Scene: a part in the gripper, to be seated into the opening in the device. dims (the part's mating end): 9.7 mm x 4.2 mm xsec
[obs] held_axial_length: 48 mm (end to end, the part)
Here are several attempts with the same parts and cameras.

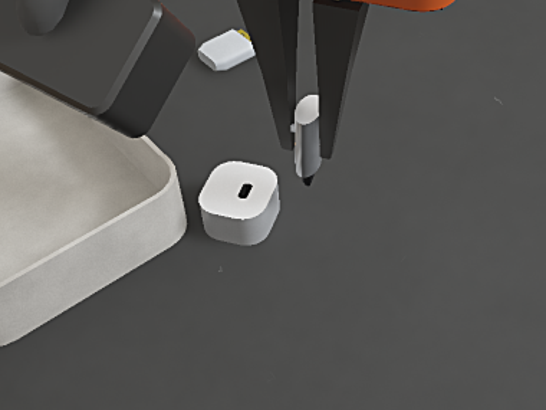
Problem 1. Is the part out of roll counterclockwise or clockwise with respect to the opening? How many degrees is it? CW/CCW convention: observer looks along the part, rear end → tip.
0°

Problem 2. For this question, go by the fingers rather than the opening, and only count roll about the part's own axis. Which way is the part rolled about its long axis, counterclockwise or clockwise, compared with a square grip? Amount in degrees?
0°

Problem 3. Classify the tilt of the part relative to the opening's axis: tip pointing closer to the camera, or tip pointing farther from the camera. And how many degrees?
farther, 1°

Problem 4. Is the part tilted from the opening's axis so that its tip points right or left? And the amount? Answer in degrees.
left, 2°

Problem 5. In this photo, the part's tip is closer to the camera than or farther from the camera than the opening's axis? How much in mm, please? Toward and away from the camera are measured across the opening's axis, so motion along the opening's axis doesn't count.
closer, 9.9 mm

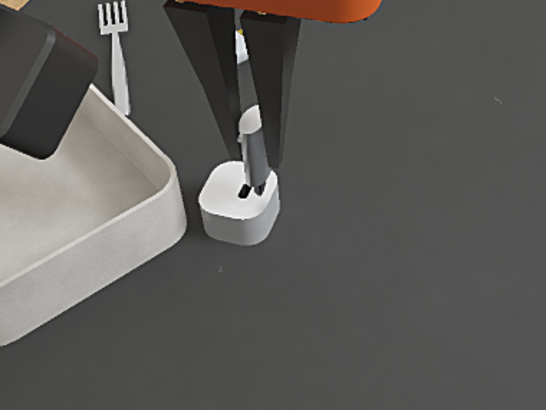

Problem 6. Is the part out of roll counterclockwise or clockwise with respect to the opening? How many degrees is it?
0°

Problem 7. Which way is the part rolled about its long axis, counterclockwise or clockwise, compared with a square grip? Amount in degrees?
0°

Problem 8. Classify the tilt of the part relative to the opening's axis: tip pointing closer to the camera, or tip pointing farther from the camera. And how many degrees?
closer, 1°

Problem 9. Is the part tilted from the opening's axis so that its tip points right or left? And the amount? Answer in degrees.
left, 1°

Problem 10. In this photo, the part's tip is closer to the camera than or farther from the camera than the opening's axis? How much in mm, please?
closer, 7.0 mm

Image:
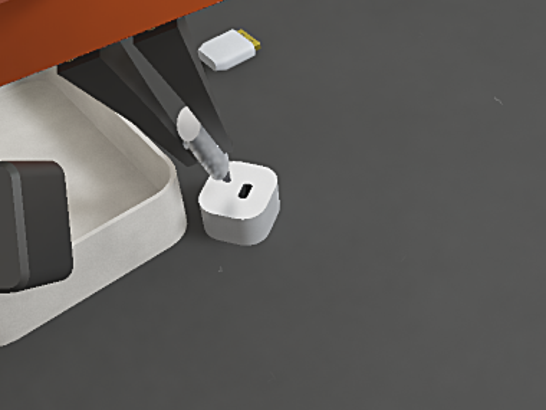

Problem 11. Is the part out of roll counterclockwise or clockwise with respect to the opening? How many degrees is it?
counterclockwise, 27°

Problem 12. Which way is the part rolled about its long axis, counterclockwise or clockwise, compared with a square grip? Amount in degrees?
0°

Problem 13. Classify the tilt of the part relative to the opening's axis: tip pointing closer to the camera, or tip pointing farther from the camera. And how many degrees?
farther, 9°

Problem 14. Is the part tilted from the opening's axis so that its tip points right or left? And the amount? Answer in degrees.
right, 17°

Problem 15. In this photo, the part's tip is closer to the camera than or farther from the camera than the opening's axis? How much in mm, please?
farther, 2.2 mm

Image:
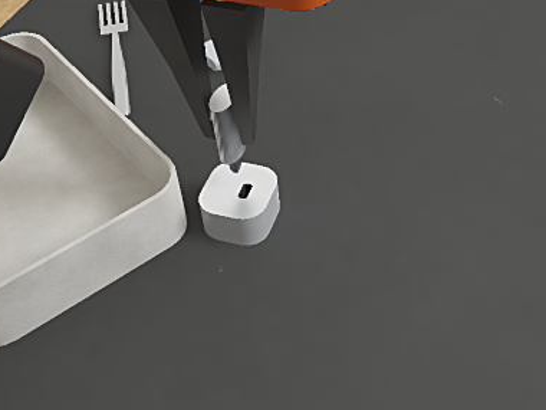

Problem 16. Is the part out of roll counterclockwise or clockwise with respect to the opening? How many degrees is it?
0°

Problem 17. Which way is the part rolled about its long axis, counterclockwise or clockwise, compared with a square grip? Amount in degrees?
0°

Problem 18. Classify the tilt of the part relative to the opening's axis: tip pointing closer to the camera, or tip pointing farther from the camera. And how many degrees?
0°

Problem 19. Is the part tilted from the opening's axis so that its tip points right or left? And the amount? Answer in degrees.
right, 2°

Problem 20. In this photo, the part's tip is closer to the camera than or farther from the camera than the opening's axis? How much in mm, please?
farther, 5.8 mm

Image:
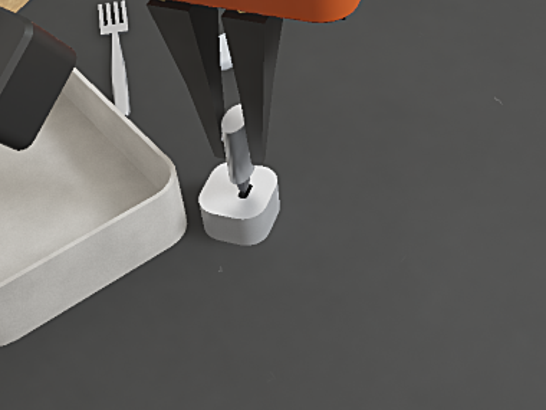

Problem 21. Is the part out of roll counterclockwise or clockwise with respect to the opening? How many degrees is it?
0°

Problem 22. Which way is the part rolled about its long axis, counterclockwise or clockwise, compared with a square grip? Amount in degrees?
0°

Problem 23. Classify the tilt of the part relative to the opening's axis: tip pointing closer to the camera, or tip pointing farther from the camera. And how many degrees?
0°

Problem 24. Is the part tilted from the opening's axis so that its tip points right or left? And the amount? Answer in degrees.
0°

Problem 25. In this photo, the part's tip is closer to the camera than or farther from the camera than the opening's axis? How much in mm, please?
closer, 0.1 mm

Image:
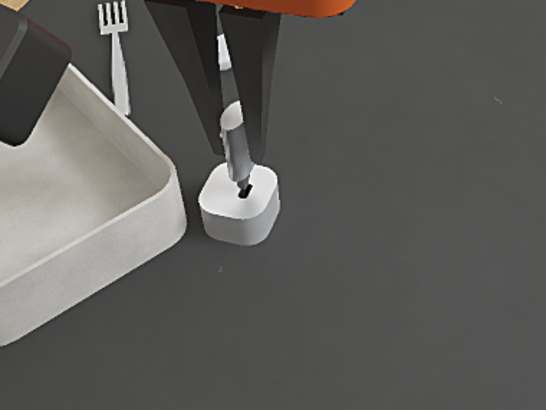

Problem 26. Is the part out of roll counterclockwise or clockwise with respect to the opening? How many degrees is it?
0°

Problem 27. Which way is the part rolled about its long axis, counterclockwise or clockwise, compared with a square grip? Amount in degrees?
0°

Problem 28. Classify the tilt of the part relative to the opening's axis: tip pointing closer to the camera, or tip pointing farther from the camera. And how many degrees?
0°

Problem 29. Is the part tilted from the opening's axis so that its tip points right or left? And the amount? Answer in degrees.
0°

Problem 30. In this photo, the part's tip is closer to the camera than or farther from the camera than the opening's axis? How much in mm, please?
0.0 mm

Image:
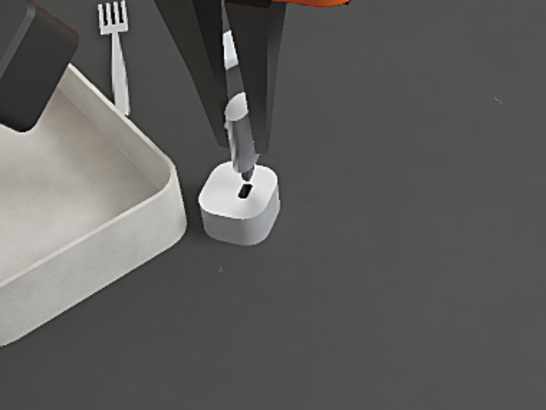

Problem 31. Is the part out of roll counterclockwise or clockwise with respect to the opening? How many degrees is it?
0°

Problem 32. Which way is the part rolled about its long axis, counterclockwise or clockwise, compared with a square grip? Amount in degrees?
0°

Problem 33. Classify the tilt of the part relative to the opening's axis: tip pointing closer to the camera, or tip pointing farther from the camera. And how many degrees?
0°

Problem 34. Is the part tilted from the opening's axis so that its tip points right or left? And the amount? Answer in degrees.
0°

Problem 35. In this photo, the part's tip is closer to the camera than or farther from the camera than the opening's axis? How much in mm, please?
farther, 2.6 mm

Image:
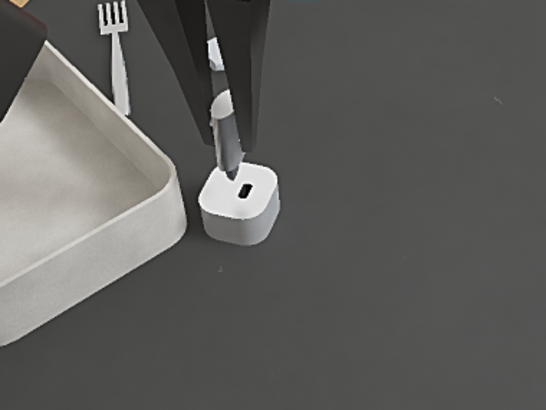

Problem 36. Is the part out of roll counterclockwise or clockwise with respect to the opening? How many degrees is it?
0°

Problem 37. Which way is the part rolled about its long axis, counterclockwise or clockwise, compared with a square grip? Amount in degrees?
0°

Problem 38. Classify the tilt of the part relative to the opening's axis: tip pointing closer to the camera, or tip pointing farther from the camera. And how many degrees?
farther, 1°

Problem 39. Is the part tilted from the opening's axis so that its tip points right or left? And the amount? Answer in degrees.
left, 2°

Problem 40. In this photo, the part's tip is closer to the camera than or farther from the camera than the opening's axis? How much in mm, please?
closer, 1.6 mm
